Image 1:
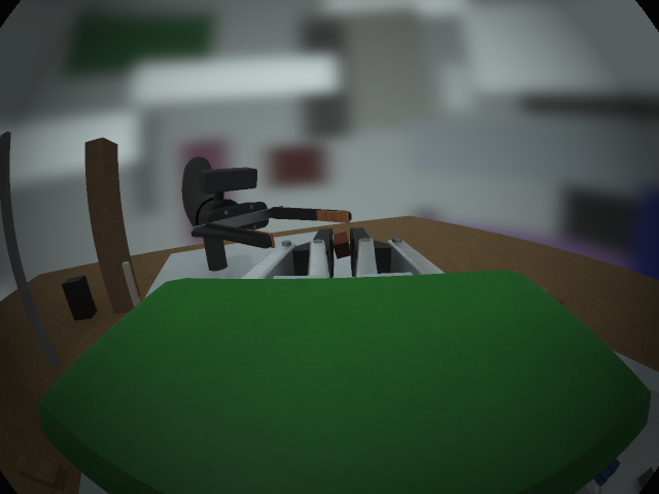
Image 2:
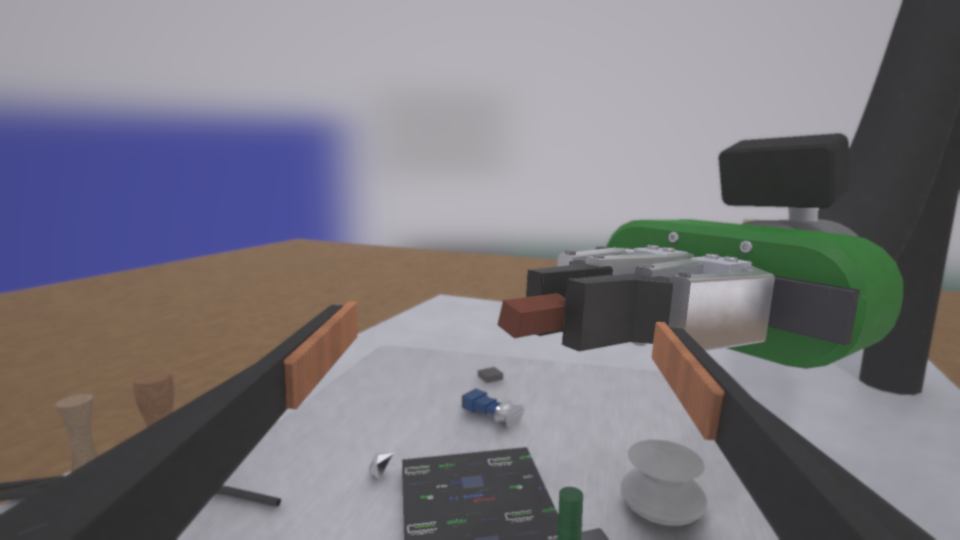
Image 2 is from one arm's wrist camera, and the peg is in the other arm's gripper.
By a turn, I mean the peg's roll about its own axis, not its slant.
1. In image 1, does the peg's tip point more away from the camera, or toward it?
away
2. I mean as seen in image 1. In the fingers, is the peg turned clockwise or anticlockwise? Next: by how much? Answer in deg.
14° anticlockwise
